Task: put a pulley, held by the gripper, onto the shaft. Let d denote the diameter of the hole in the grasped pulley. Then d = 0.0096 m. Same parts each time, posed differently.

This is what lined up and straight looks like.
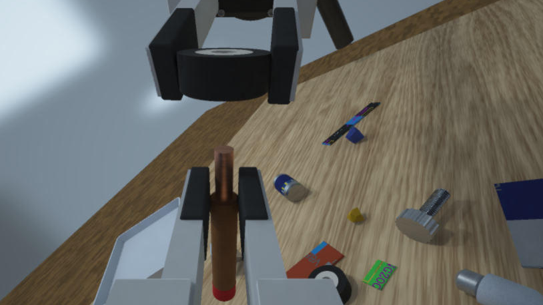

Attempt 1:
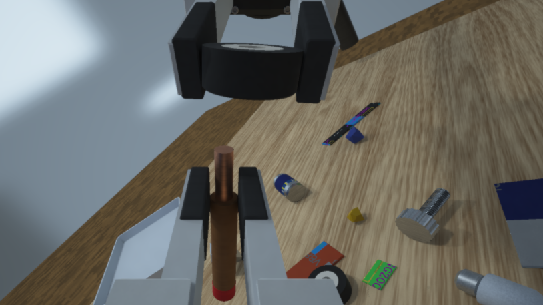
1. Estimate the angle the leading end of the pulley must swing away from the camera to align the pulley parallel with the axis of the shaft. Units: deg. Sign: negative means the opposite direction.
0

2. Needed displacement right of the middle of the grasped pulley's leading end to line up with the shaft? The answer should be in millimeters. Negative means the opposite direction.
-9.3

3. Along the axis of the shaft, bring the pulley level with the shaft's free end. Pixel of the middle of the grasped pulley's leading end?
(245, 155)

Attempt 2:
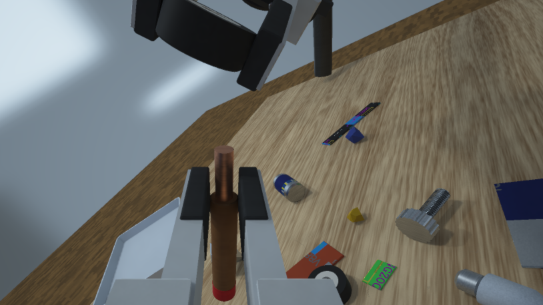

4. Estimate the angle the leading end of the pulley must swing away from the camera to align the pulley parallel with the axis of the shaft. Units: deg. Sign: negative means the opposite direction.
-4

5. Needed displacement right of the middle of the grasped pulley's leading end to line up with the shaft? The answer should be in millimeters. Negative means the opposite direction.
9.0

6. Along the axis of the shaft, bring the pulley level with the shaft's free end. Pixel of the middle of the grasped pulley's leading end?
(203, 145)
